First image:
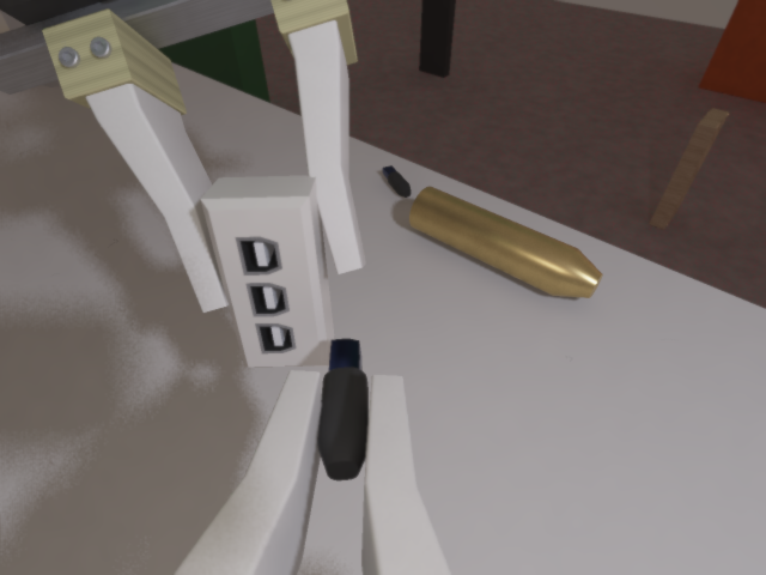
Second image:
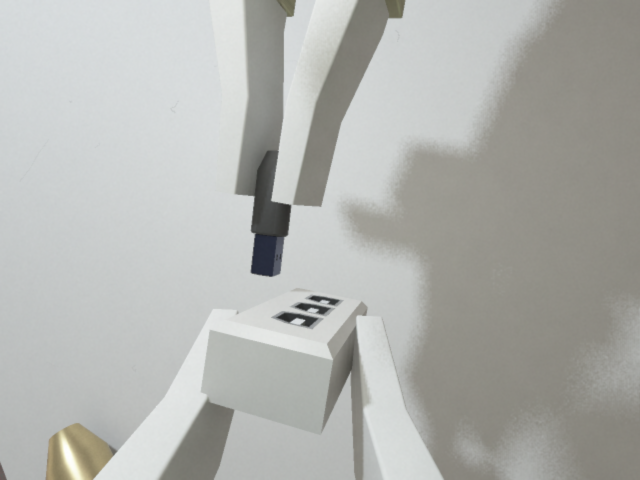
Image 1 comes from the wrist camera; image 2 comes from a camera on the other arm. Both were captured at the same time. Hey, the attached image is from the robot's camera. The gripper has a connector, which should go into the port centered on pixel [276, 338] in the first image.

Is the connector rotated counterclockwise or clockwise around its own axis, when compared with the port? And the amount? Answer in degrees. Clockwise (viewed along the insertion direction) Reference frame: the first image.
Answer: 4° counterclockwise
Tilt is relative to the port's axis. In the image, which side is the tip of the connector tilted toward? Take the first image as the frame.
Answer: Left
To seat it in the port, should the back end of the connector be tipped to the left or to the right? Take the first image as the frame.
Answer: left
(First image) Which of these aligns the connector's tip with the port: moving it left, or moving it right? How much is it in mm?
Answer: 19 mm left
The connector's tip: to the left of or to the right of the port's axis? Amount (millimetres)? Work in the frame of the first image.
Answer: 19 mm right
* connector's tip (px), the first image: (347, 349)
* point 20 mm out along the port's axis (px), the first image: (259, 393)
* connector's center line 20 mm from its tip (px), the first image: (344, 406)
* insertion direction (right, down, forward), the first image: [0.00, -0.55, 0.84]
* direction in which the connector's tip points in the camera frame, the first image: [-0.04, -0.55, 0.84]
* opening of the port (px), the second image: (323, 300)
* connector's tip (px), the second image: (265, 274)
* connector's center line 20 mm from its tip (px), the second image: (272, 208)
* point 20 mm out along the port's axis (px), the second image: (334, 231)
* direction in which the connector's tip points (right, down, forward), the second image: [-0.12, 0.99, 0.04]
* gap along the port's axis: 4 mm
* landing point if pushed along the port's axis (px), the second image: (263, 286)
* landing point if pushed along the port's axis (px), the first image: (348, 340)
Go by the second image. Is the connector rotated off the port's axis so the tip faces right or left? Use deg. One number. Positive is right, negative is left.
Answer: 2
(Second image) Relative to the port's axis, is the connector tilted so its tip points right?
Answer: yes
